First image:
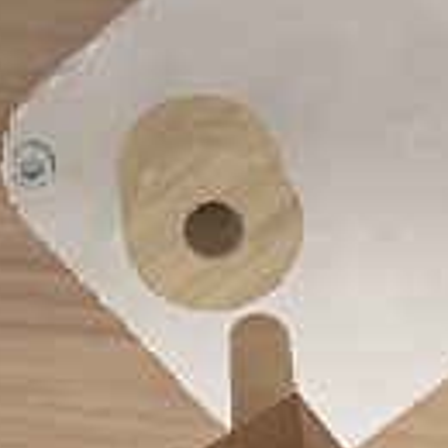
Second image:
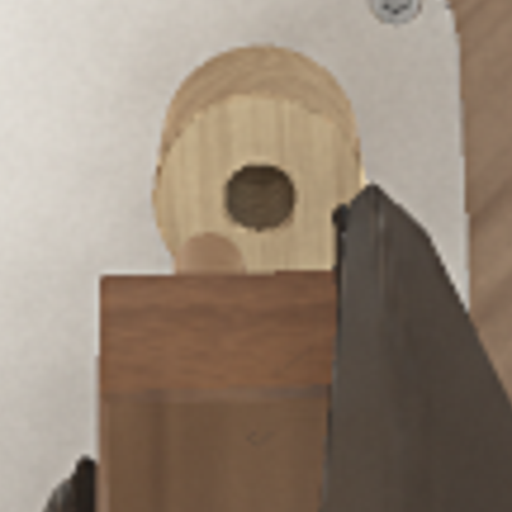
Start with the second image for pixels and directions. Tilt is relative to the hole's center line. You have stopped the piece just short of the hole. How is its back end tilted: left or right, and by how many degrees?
Right, 4.0°

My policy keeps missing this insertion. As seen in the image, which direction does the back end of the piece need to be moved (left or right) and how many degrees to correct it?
Left, 4.0 degrees

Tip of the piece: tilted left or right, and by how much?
Left by 4.0°

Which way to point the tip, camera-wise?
Toward the camera.

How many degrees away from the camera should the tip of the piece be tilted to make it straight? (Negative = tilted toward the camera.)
-4.8°

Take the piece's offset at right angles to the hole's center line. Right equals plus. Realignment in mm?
3.7 mm

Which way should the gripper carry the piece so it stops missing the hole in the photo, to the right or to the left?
It should carry it to the right.

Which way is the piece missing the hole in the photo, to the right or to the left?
It's missing it to the left.
